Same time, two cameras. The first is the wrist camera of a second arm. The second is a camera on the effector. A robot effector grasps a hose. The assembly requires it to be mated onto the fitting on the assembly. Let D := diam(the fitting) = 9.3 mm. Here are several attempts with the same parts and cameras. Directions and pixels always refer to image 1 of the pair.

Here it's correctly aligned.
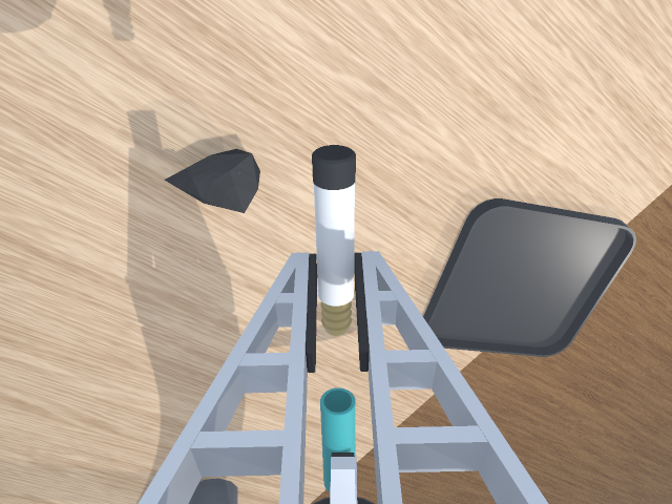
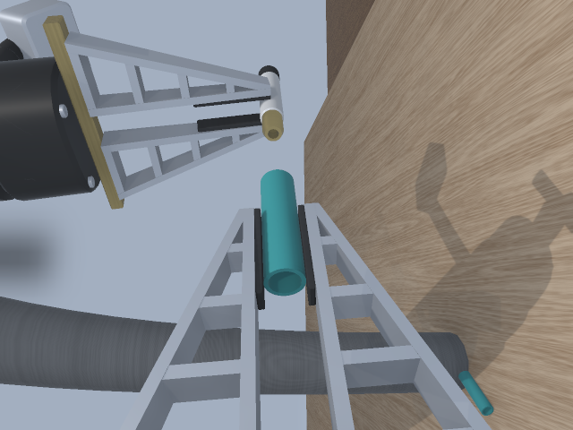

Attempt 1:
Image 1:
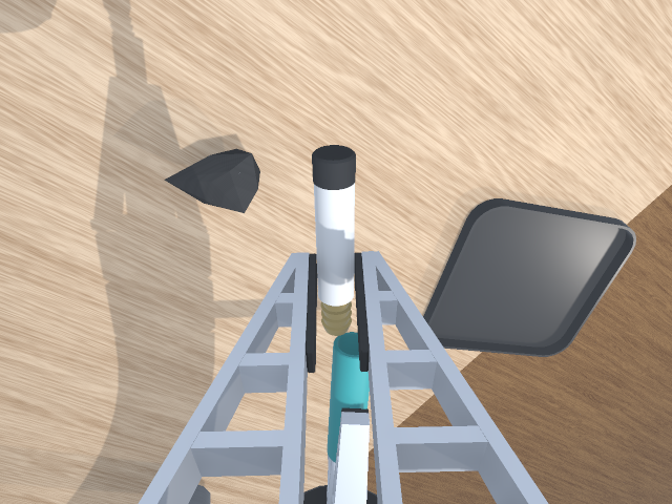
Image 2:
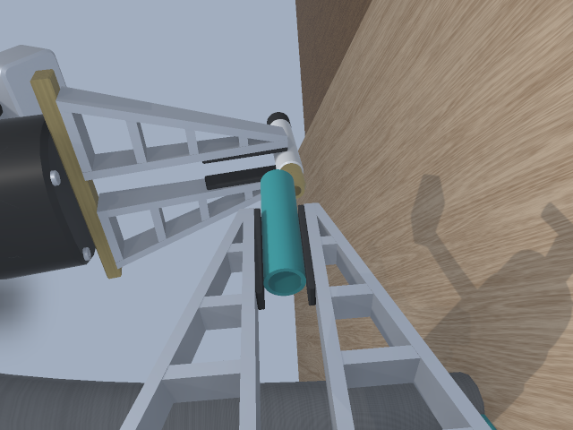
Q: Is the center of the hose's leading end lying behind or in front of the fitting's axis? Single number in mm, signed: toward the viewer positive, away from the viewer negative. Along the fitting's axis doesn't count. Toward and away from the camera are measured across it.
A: 6.5
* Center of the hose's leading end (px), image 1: x=353, y=344
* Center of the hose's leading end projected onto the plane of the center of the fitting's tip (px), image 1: x=353, y=342

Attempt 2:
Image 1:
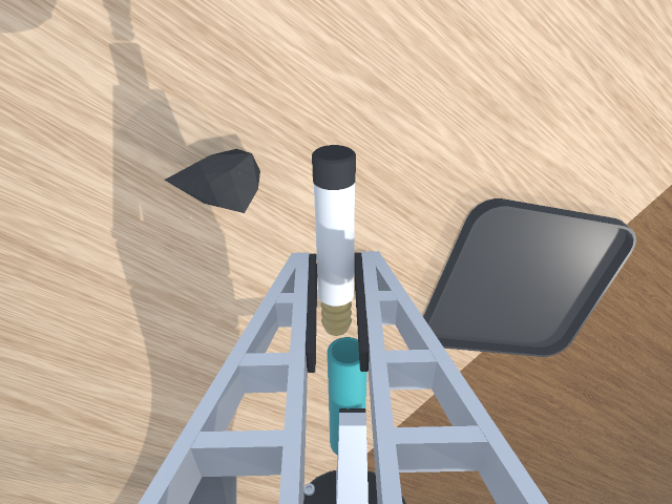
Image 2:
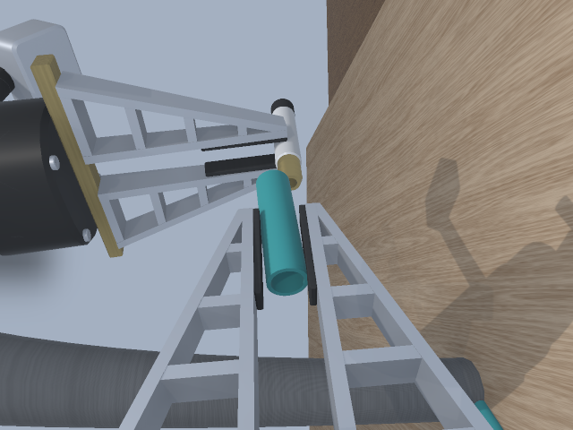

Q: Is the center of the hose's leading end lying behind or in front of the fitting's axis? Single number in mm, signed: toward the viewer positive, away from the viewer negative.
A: 6.8
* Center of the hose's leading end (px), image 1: x=347, y=351
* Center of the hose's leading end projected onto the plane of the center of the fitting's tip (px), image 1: x=347, y=343

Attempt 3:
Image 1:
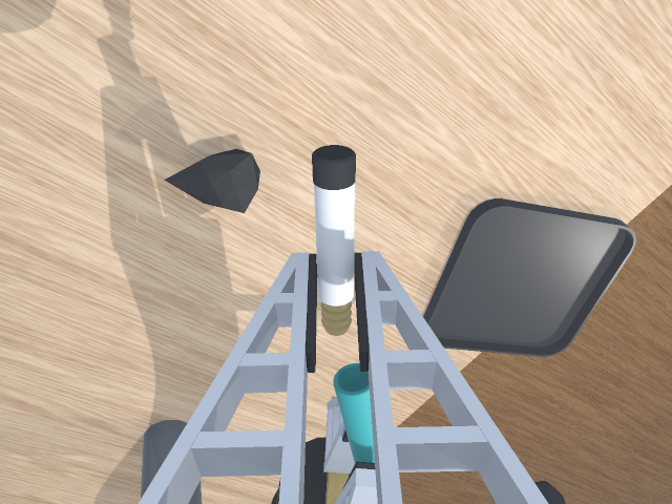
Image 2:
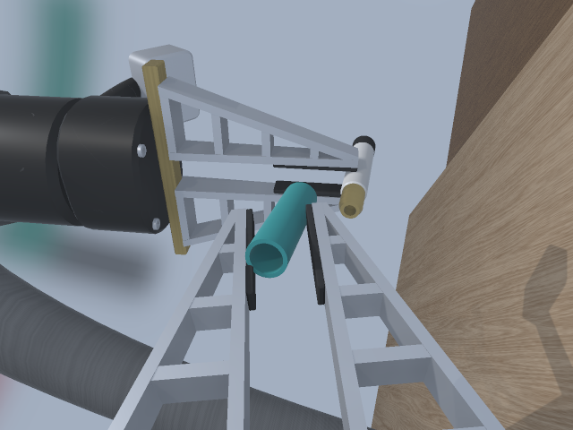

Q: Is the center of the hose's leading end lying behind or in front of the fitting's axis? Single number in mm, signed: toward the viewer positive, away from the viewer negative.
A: 18.1
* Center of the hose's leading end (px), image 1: x=354, y=378
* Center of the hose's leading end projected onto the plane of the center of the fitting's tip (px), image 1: x=354, y=371

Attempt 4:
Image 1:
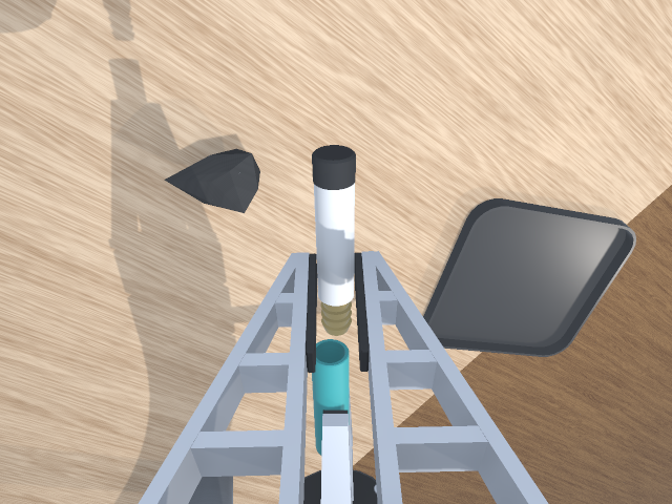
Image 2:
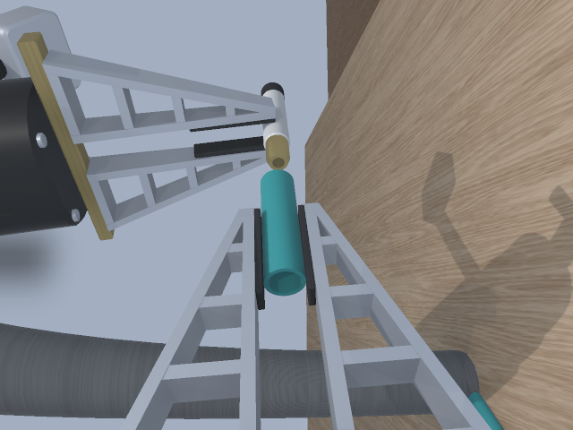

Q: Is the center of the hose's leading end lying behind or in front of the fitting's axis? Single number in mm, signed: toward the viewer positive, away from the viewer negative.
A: 1.0
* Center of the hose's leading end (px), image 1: x=329, y=351
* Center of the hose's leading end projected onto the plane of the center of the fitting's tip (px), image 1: x=329, y=330

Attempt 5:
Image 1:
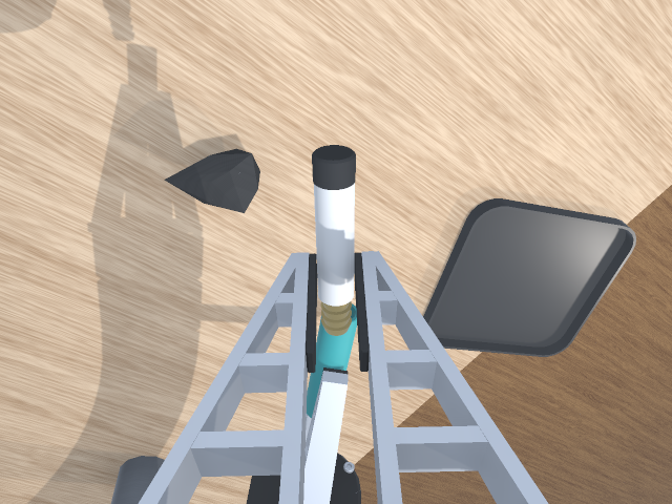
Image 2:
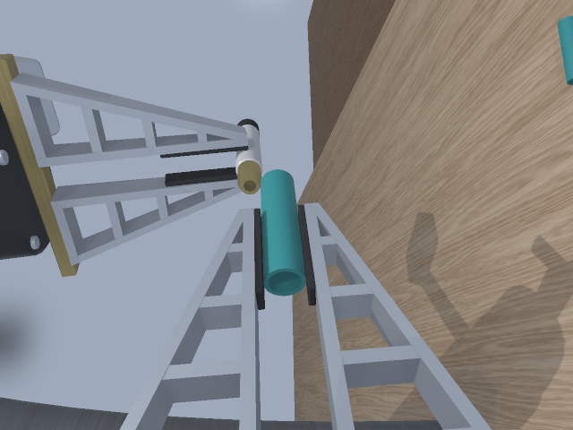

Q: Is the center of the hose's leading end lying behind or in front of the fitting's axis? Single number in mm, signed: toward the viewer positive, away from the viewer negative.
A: -10.0
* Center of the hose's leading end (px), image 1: x=341, y=310
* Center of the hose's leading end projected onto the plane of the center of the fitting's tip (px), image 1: x=341, y=306
